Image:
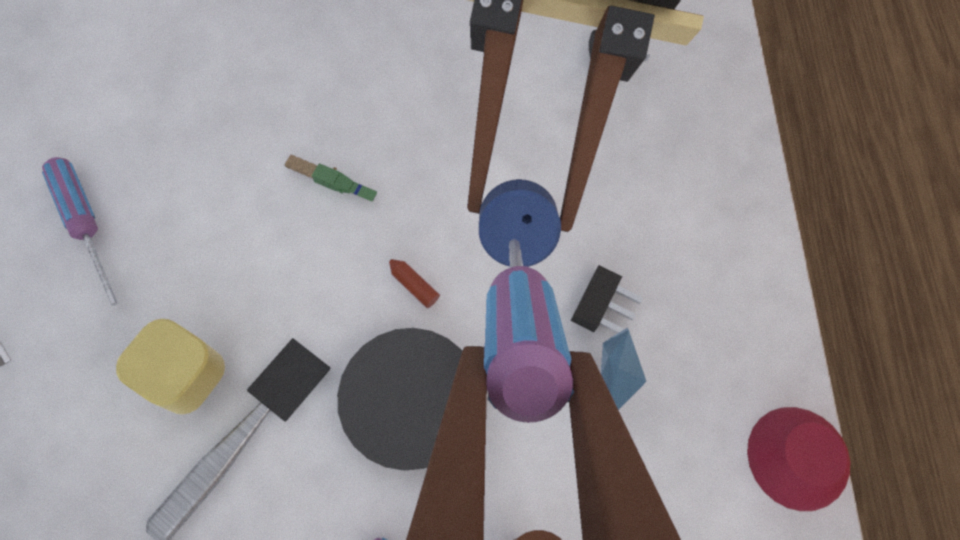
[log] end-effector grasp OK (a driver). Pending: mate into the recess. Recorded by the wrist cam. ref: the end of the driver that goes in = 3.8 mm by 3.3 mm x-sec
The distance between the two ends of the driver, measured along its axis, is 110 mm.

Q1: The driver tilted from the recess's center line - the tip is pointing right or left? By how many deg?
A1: left, 1°

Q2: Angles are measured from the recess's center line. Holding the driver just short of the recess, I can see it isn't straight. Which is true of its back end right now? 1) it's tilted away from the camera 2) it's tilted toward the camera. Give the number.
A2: 2

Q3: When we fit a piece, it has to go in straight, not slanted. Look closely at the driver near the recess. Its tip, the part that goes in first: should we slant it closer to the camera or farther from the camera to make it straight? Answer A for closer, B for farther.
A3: A

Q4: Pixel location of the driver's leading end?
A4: (514, 244)

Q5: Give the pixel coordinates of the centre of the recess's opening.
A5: (527, 219)

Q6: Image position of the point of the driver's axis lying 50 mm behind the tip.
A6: (519, 290)

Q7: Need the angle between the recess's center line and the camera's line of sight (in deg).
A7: 19°

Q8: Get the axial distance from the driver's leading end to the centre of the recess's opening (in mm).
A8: 26 mm

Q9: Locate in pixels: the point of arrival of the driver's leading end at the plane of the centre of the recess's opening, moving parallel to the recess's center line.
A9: (512, 219)

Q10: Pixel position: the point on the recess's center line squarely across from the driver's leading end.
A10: (530, 244)

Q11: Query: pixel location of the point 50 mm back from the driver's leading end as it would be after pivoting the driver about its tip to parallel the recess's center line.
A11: (518, 311)
